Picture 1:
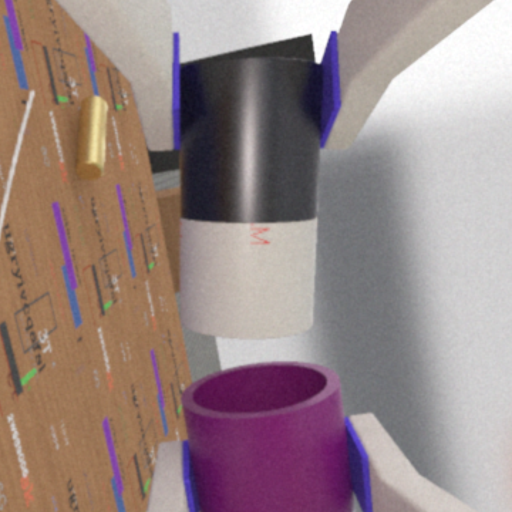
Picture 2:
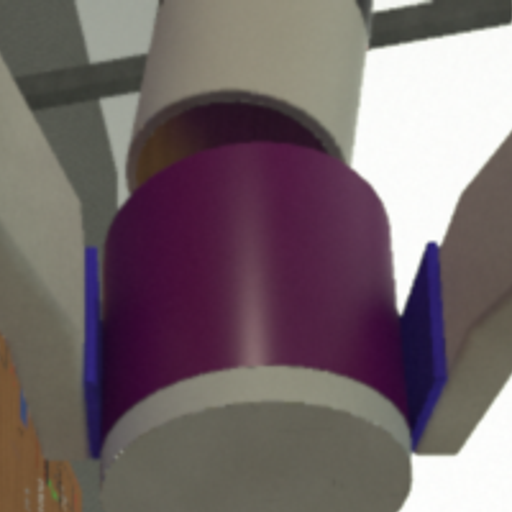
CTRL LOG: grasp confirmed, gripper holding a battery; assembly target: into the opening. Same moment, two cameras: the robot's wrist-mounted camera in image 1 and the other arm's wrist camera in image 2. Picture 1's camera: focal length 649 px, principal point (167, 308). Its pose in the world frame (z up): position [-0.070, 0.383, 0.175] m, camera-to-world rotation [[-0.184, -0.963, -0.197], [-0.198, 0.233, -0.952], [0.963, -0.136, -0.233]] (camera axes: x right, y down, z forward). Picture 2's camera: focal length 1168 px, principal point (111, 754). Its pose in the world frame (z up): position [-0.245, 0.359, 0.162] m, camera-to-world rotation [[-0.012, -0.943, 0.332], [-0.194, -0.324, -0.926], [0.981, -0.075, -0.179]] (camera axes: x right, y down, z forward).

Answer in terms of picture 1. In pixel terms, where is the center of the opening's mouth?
(258, 386)
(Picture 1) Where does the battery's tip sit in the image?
(245, 322)
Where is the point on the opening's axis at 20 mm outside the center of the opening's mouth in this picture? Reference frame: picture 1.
(247, 310)
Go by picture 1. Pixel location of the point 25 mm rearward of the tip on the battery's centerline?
(247, 223)
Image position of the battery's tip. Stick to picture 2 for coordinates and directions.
(235, 187)
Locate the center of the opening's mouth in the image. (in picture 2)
(245, 259)
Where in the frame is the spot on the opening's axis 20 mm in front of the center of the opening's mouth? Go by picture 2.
(241, 148)
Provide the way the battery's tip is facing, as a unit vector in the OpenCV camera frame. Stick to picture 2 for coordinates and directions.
[-0.17, 0.94, -0.31]
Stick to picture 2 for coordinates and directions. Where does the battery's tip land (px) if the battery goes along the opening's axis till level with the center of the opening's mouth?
(238, 276)
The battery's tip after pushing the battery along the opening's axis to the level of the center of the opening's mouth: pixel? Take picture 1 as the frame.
(254, 383)
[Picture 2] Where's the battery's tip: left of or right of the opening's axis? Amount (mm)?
1 mm left
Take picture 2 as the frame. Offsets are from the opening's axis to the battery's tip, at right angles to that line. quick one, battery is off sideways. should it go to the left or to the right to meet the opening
to the right
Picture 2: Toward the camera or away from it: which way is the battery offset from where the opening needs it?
Away
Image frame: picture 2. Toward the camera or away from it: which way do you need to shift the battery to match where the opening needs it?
Toward
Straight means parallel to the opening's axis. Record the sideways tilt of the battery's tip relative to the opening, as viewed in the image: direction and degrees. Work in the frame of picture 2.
Left, 9°
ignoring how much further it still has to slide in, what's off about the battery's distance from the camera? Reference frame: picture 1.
it's too far
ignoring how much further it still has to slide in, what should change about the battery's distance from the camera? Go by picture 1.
make it closer
